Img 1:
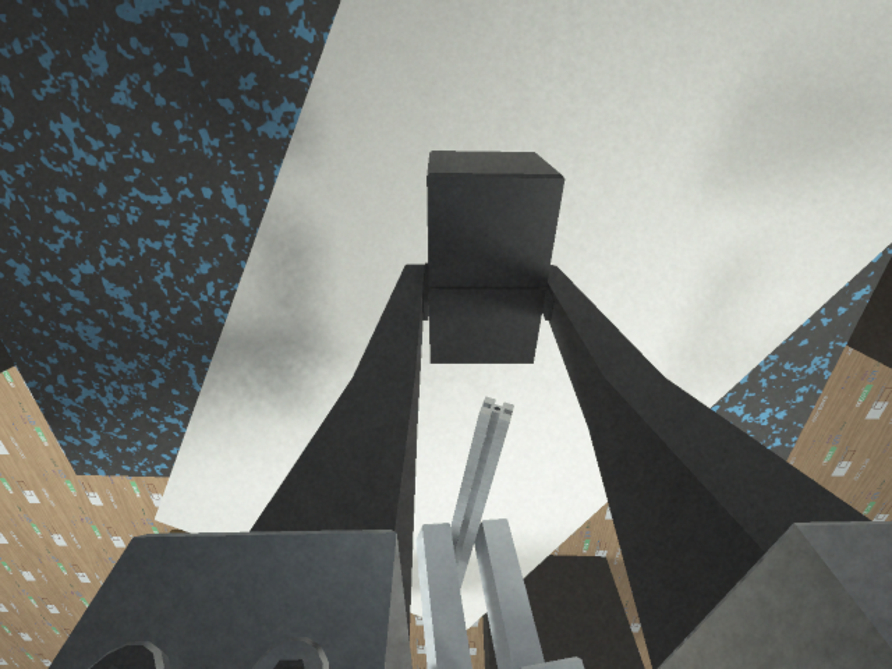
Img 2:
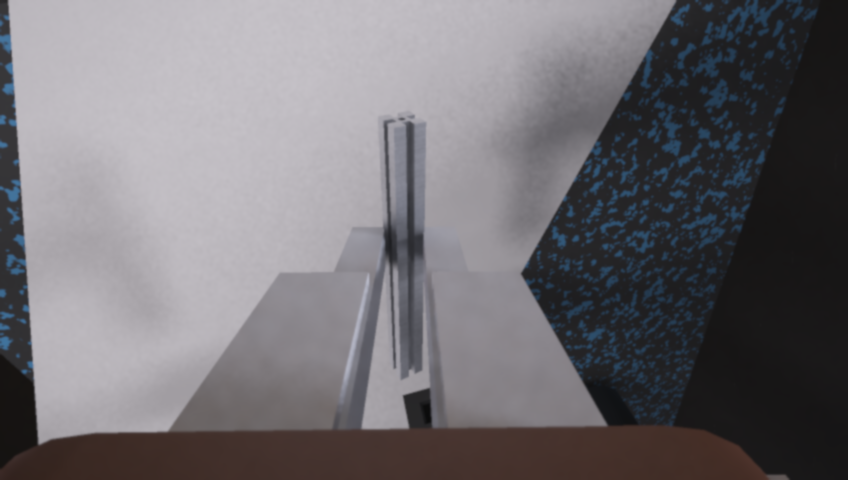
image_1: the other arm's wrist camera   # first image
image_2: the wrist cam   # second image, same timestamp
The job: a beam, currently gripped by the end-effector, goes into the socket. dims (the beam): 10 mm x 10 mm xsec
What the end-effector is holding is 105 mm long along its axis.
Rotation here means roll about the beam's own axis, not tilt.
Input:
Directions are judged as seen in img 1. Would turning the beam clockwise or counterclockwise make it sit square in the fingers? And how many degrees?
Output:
29 degrees counterclockwise

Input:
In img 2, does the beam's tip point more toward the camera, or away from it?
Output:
Away

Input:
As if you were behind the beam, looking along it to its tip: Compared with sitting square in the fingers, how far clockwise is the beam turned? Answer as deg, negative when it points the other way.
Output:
-29

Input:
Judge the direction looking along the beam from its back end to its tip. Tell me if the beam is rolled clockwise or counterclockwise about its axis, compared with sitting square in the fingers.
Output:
Counterclockwise

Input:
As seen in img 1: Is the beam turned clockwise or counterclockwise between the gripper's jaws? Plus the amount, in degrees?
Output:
29 degrees clockwise
